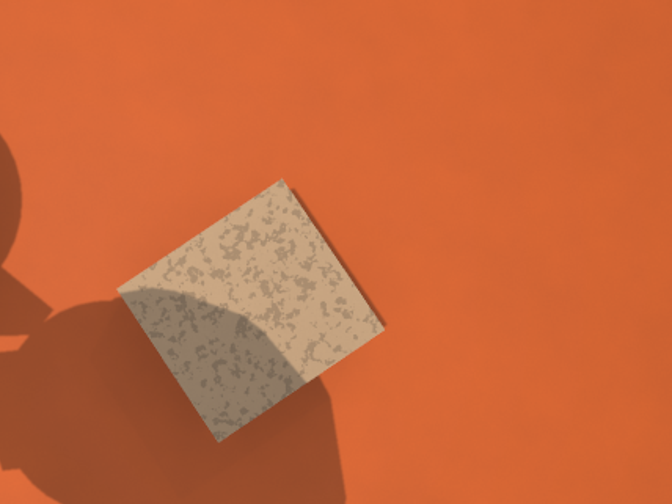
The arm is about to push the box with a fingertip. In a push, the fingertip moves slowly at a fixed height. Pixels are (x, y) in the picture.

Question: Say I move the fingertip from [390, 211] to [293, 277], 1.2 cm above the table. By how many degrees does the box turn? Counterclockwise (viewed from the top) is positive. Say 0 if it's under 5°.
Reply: 0
